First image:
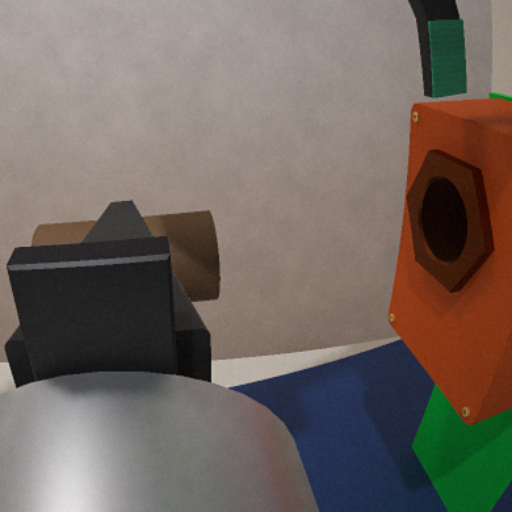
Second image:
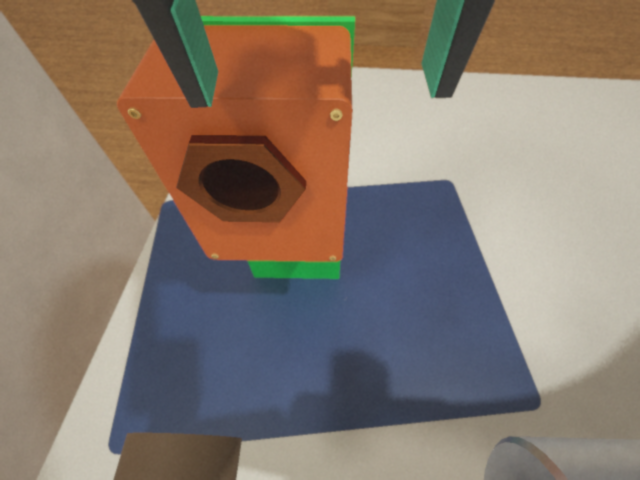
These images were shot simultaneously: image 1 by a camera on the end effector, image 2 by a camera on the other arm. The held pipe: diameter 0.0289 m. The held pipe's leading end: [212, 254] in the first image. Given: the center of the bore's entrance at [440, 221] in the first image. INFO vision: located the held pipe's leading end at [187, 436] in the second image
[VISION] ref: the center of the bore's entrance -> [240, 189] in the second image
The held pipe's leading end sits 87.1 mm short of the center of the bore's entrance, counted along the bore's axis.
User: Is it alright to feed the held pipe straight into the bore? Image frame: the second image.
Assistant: Yes. It's lined up and straight, so push it straight in.
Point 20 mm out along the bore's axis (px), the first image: [397, 229]
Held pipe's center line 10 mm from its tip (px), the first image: [181, 258]
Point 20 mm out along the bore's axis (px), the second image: [231, 229]
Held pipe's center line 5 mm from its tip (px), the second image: [182, 458]
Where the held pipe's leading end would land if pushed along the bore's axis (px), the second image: [240, 189]
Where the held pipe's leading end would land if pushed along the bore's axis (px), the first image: [440, 221]
